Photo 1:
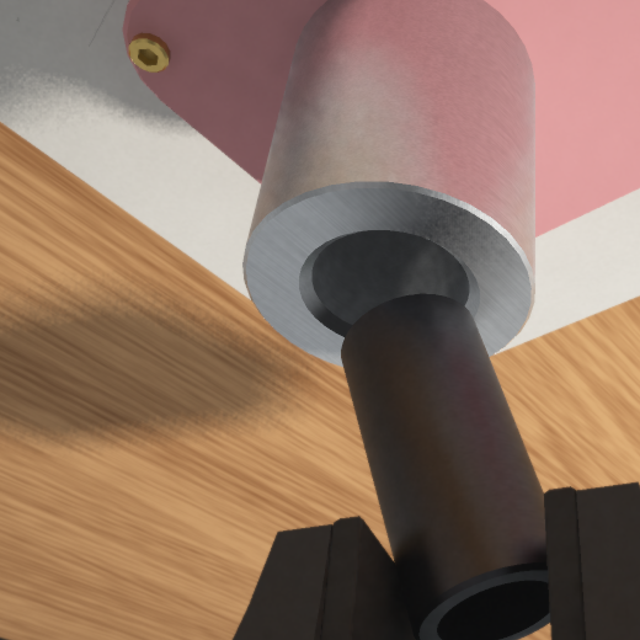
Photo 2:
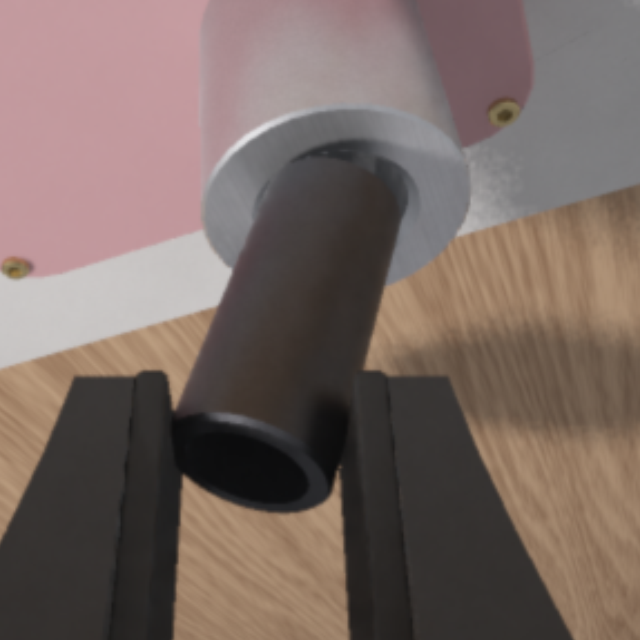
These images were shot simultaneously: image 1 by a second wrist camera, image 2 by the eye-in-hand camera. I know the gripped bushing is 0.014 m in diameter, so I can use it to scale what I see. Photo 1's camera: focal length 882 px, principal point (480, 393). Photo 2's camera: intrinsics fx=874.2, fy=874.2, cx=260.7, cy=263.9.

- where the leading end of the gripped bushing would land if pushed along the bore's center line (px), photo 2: (328, 187)
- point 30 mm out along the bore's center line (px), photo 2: (374, 464)
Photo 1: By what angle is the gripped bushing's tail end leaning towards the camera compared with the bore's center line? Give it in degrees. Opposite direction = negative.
7
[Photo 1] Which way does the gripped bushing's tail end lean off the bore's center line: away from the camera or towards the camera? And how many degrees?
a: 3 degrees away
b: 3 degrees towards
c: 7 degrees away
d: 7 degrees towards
d
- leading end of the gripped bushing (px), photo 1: (409, 345)
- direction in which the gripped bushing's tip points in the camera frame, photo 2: [0.28, -0.71, 0.65]
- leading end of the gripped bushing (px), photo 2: (332, 211)
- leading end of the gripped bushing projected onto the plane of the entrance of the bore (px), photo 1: (412, 317)
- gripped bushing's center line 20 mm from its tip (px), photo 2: (280, 366)
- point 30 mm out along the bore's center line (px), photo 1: (356, 577)
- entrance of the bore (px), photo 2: (336, 214)
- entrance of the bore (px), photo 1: (389, 294)
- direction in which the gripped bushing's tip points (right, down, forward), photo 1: [-0.28, -0.75, 0.60]
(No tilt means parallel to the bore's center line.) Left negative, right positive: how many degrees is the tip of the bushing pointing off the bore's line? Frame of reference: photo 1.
-18°
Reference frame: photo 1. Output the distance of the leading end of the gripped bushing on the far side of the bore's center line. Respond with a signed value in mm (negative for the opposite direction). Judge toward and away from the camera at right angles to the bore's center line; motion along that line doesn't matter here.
3
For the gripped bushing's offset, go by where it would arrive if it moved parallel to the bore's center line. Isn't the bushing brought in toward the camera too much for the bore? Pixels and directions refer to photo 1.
No
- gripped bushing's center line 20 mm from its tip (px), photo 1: (463, 508)
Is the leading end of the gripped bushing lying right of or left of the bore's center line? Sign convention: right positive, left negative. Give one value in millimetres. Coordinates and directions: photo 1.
3
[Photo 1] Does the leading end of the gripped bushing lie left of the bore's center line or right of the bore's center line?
right
